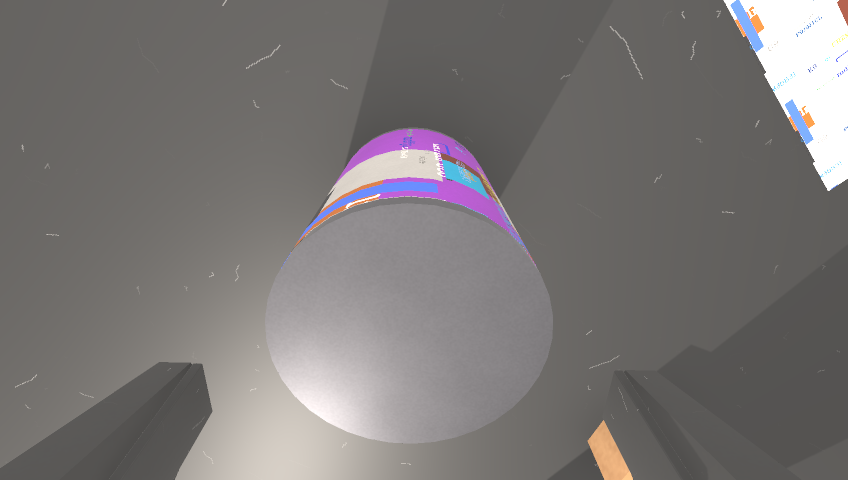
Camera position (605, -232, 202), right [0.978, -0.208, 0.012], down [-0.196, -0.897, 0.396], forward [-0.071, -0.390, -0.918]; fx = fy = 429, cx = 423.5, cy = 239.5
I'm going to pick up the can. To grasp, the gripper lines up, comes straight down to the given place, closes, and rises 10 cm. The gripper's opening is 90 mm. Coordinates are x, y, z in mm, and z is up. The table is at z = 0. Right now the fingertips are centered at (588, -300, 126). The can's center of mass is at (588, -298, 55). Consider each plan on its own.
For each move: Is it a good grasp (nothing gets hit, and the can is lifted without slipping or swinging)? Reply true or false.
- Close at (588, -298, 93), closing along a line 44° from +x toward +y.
true
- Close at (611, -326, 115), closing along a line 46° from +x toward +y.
false
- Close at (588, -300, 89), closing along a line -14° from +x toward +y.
true
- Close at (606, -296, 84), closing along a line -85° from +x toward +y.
true
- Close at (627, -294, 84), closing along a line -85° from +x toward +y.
false
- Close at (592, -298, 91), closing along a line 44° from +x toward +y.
true
